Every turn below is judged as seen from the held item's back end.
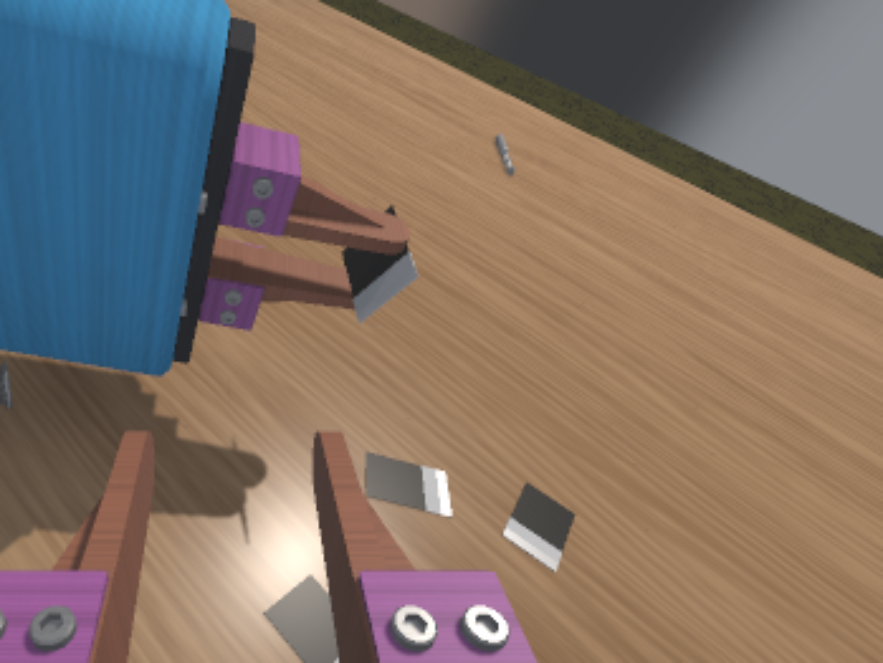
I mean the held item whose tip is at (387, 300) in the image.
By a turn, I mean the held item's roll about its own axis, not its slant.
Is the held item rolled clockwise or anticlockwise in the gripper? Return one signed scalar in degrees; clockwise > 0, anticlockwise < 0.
-25.2
